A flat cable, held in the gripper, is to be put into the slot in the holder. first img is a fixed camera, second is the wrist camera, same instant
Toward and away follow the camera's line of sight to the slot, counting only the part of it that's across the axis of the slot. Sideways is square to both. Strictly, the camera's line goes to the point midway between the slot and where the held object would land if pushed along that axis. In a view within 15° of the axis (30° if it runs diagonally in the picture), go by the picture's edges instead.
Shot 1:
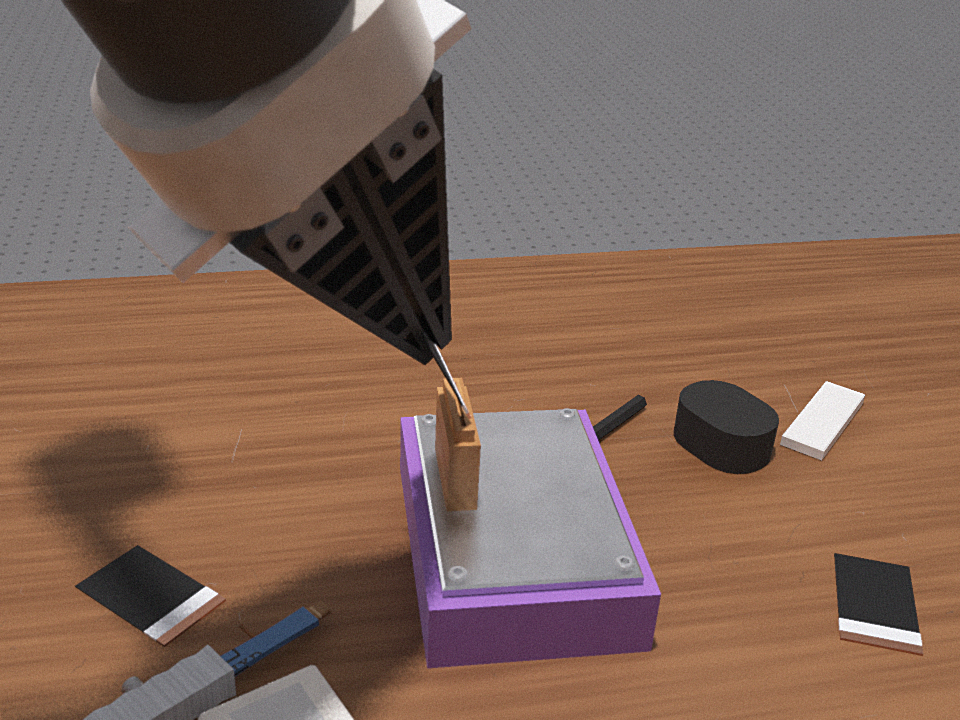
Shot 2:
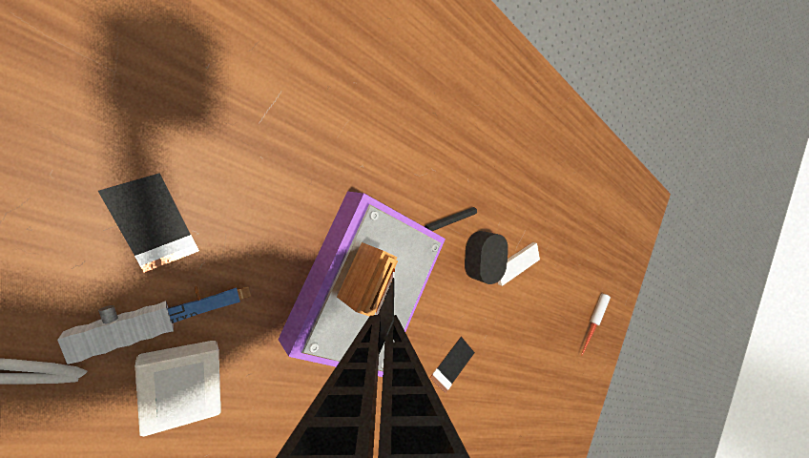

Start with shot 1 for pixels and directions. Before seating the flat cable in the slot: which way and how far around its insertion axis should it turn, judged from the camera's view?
clockwise 11.4°
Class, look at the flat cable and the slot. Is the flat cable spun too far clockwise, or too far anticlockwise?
anticlockwise
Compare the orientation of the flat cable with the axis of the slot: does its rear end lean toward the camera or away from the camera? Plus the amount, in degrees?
Toward, 29.4 deg
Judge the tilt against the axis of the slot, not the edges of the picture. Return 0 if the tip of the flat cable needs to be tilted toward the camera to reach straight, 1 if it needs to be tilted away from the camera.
0
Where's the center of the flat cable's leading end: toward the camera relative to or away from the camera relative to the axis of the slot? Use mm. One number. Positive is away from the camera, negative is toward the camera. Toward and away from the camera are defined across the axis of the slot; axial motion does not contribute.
-1
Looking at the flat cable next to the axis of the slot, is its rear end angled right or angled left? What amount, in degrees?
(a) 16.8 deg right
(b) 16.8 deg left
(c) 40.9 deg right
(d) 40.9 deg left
b
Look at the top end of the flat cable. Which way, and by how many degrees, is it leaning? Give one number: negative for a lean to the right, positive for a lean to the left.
+16.8°
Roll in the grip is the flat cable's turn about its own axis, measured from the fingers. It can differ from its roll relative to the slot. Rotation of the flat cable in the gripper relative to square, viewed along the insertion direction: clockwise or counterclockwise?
Clockwise
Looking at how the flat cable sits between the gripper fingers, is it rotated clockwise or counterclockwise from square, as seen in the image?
Clockwise
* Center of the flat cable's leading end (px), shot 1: (455, 387)
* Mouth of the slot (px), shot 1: (458, 403)
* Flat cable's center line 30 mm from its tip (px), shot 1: (430, 344)
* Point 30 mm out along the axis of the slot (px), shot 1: (461, 328)
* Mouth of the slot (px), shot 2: (381, 286)
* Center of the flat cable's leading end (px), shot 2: (385, 289)
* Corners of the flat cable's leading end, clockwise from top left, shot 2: (393, 268), (394, 269), (377, 310), (376, 309)
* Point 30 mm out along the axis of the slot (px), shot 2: (411, 302)
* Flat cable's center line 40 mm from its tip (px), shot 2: (382, 336)
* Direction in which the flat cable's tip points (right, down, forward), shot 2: [-0.02, -0.36, 0.93]
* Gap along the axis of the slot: 7 mm
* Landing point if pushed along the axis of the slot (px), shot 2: (379, 286)
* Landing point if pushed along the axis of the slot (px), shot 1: (455, 404)
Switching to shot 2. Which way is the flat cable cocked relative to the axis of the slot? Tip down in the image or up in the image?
Up
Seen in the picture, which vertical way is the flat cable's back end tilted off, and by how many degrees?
Down, 27.2°
